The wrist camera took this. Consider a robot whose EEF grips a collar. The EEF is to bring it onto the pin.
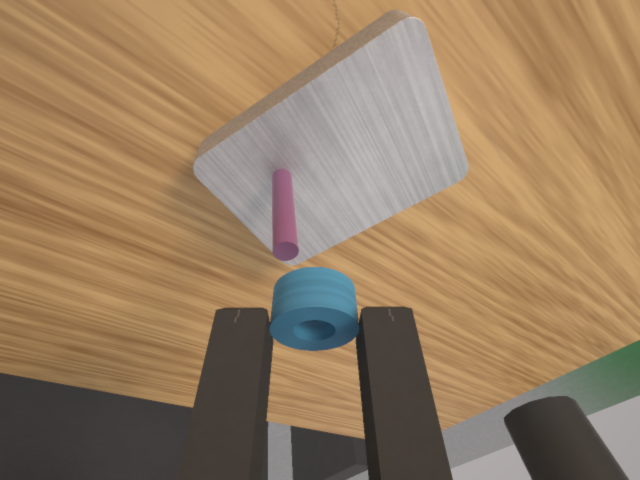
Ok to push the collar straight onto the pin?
No. Swing the collar's rear end 5.7 deg to the right and 5.3 deg nearer to the camera, pivoting on its leading end. Move the collar 0.6 cm to the left and 0.3 cm nearer to the camera. Then guide it straight on.
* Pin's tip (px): (285, 251)
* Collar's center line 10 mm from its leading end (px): (314, 330)
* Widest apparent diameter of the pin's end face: 26 px
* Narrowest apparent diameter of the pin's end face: 19 px
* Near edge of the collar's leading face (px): (312, 265)
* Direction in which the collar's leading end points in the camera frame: [-0.01, -0.72, 0.69]
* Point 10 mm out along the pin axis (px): (287, 280)
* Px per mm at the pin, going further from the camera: 2.9
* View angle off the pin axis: 42.8 deg
